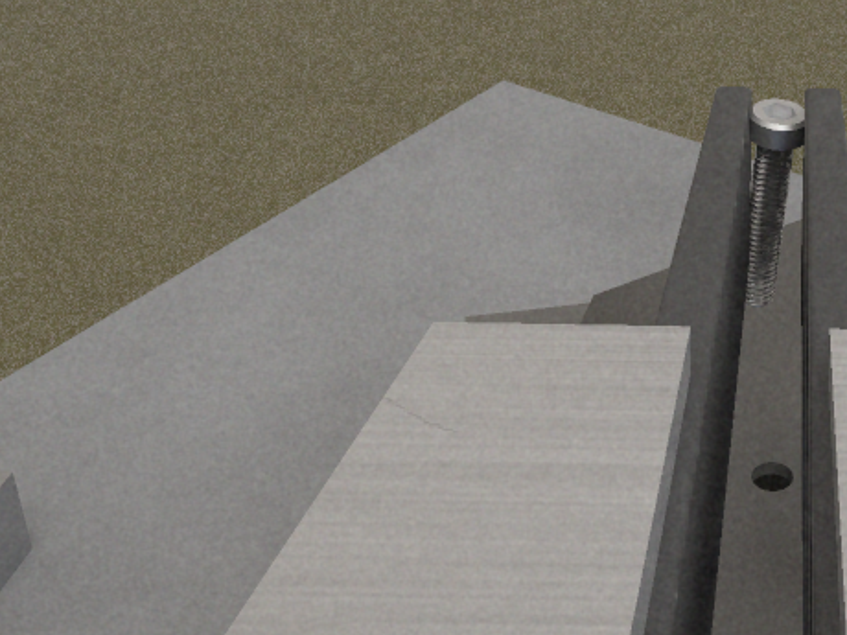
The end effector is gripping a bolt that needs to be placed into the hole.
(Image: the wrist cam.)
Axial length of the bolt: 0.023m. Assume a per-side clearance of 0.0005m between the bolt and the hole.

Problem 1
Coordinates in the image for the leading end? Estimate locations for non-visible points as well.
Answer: [755, 296]
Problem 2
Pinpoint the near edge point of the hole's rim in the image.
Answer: [771, 491]
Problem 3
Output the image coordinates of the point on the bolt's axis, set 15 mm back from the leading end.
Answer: [770, 177]
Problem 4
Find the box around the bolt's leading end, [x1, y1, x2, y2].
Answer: [736, 285, 773, 307]
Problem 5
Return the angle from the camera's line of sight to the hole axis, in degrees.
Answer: 48
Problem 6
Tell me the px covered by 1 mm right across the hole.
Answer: 8.3
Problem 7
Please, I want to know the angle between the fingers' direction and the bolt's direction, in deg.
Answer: 74
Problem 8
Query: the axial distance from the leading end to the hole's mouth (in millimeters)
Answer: 31
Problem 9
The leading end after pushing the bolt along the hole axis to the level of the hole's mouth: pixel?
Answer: [747, 513]
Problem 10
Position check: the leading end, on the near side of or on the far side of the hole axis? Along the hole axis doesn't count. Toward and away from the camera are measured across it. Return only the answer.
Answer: Near side
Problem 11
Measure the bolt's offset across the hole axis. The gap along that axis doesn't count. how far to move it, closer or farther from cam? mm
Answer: farther, 6 mm
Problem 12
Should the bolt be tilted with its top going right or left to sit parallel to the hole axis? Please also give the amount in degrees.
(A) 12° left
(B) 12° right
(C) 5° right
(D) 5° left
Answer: D
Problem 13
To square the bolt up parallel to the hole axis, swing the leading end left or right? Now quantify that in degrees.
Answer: 5° right
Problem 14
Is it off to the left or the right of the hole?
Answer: left
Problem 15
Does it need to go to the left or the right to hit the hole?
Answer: right
